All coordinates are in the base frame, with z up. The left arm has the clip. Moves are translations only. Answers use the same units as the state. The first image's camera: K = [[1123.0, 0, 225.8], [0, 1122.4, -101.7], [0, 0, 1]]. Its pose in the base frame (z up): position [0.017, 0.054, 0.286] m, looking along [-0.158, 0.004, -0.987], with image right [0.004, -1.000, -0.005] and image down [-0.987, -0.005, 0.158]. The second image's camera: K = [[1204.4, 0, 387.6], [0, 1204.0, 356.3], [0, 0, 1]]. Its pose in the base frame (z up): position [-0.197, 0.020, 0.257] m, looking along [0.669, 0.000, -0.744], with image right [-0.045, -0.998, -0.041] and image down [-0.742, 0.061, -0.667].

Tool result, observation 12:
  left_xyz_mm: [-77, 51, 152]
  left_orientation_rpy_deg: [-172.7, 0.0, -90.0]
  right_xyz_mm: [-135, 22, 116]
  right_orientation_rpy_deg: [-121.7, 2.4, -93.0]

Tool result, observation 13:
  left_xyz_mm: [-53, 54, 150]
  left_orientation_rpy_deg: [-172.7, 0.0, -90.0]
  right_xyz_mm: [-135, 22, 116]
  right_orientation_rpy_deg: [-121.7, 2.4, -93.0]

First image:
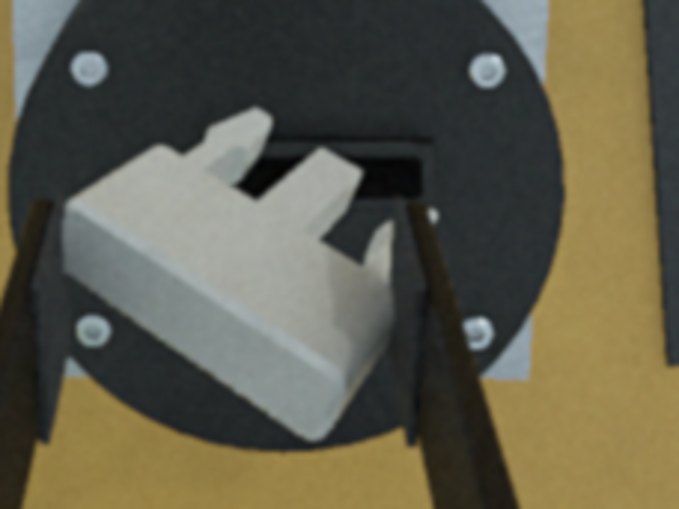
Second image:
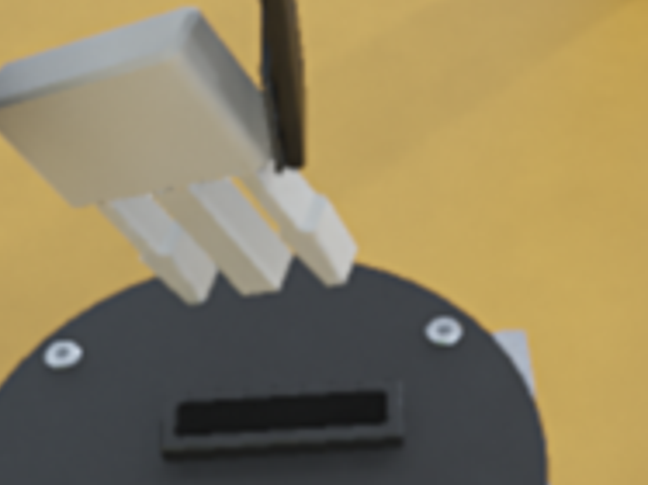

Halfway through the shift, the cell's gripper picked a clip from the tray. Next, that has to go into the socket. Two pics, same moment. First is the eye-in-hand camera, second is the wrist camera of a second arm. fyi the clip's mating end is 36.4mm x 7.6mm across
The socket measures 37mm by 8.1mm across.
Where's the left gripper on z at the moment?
150
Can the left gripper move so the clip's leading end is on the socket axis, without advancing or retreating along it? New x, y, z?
[-63, 54, 150]
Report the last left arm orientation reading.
[-172.7, 0.0, -90.0]
